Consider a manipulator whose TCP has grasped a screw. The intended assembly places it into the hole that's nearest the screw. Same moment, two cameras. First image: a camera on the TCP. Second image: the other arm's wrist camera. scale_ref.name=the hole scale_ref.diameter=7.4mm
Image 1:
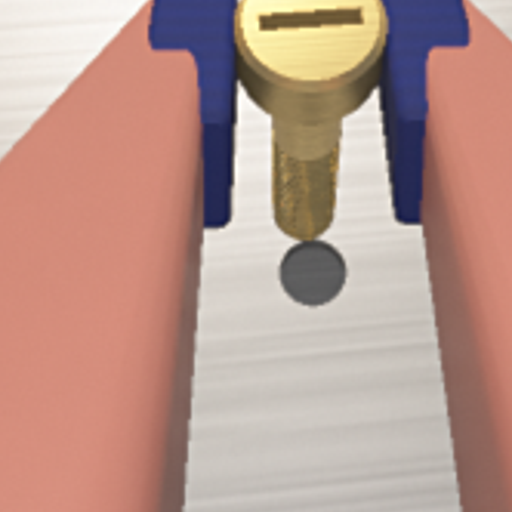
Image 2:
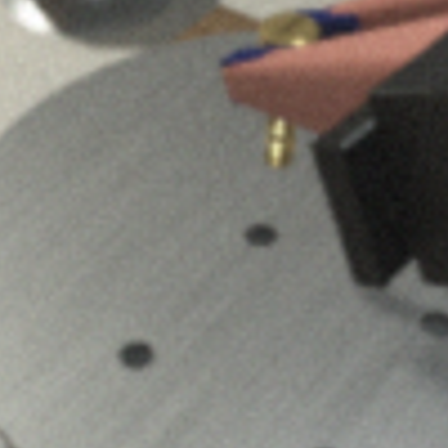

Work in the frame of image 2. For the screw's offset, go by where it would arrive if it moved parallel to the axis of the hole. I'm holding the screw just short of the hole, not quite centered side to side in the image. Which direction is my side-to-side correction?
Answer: Leftward.
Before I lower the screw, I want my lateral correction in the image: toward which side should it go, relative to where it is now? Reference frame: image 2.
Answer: The left.
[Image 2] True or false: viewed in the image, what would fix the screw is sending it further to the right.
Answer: False
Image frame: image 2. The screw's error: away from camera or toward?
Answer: Toward the camera.
